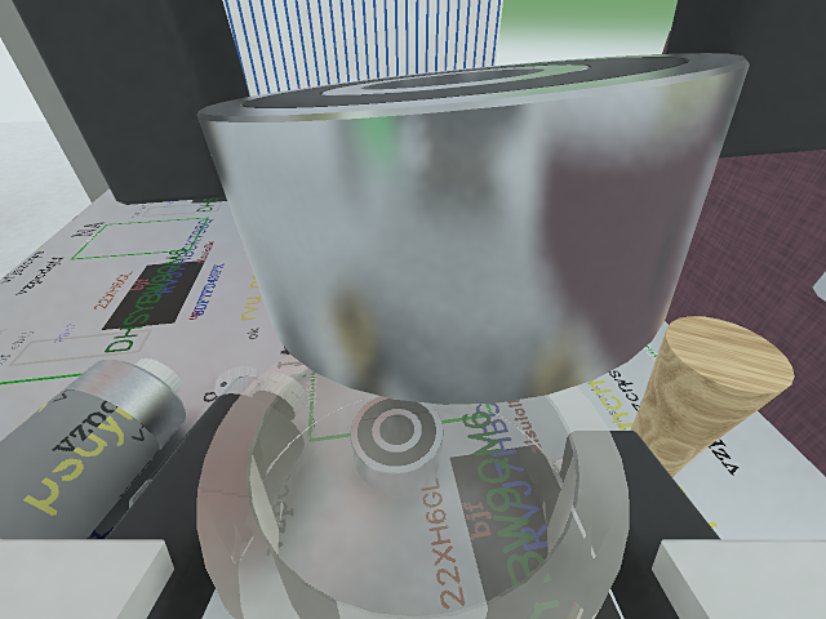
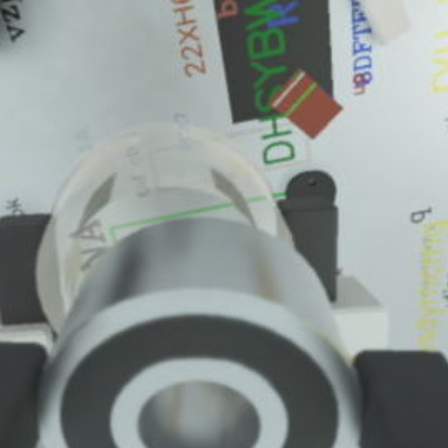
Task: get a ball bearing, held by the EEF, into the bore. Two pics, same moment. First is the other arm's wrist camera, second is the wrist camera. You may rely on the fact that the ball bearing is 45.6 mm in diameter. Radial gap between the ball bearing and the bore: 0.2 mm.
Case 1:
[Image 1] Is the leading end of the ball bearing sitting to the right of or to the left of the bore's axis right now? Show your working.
Leading end at (455, 266), bore at (413, 428)
Gap along the axis ≈ 24.6 mm
Pushed straight in, it lands at (446, 405)
Its miss has a component of 32.8 px right
Scale that way ≈ 6.48 px/mm
Offset = 32.8 / 6.48 = 5.1 mm
Answer: right
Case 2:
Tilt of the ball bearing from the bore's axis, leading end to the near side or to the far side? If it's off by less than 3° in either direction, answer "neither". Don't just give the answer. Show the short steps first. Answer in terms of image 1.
If it were straight, the ball bearing would be seen about 64° from end-on
It's seen about 63° from end-on
Its rear end leans 64 - 63 = 1° to the near side, so its leading end points to the far side
Answer: neither
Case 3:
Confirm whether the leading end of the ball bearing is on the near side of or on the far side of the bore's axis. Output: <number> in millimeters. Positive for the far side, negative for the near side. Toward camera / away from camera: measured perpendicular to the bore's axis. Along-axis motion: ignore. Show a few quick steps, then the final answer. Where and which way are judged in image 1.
Image 1: leading end at (455, 266), bore at (413, 428)
Image 2: leading end at (200, 332), bore at (169, 282)
Let g be the gap along the axis, d the offset away from image 1's camera, and s the offset to the right in image 1
s ≈ 5.1 mm
In image 1 it looks 19.4 mm out along the axis: 0.65 g + 0.76 d - 0.05 s = 19.4
In image 2 it looks 9.1 mm out along the axis: 0.53 g - 0.85 d + 0.03 s = 9.1
Solving: g = 24.6 mm, d = 4.8 mm
Answer: 4.8
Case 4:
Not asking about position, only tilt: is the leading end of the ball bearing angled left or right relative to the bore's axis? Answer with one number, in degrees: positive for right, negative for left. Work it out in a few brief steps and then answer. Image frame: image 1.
Leading end at (455, 266)
20 mm back along its center line: (450, 82)
If it were straight, that would be at (468, 81)
The difference has a component of 18.3 px left
At about 10.36 px/mm, that's 18.3 / 10.36 = 1.8 mm
Its rear end leans asin(1.8 / 20) = 5° that way, so its leading end points right
Answer: 5
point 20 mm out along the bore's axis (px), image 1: (413, 317)
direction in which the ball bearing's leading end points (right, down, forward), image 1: [0.09, 0.83, 0.55]
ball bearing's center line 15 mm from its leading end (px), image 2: (199, 398)
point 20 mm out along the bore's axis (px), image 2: (171, 339)
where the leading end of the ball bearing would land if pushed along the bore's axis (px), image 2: (192, 262)
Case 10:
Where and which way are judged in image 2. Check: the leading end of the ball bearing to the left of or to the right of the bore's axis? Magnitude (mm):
5.5 mm right
